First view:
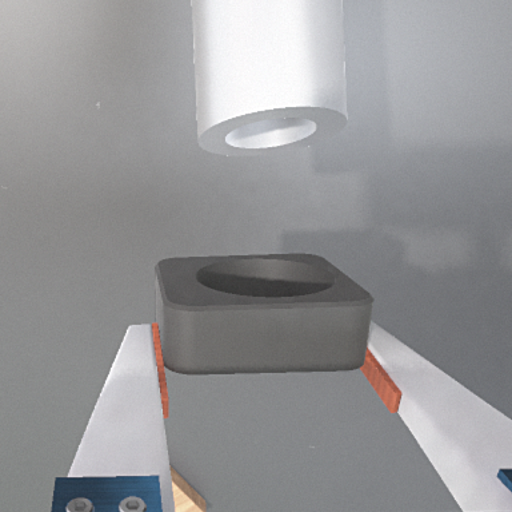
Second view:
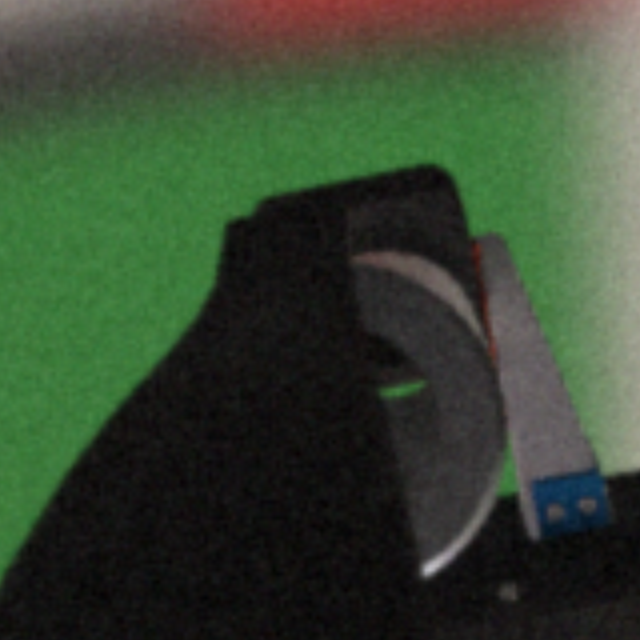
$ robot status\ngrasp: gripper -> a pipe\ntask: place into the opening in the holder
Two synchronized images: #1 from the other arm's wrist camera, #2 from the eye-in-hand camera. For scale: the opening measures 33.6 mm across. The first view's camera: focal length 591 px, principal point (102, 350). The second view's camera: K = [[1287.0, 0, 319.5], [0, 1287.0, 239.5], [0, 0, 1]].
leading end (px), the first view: (270, 134)
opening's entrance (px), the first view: (263, 276)
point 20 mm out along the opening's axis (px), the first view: (269, 193)
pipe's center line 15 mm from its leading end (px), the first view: (267, 69)
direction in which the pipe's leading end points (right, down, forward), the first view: [0.05, 1.00, 0.03]
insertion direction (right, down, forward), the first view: [0.04, 0.92, 0.39]
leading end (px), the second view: (388, 341)
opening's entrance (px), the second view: (382, 297)
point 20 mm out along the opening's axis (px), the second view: (387, 337)
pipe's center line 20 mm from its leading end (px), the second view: (383, 350)
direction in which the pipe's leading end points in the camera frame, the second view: [0.10, 0.00, 1.00]
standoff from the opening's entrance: 33 mm
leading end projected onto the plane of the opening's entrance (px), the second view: (380, 275)
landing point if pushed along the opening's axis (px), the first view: (261, 270)
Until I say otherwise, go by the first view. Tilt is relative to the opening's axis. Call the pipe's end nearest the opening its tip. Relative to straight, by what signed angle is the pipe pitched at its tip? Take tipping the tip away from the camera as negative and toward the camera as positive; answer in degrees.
+21°
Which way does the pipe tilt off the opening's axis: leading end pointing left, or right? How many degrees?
right, 6°
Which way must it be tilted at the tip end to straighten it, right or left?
left
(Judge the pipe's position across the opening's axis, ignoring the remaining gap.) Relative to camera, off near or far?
Far
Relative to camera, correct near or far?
Near
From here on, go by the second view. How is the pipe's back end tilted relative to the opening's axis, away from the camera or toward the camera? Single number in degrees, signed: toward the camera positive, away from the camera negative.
21
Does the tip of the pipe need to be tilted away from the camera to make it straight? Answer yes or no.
no
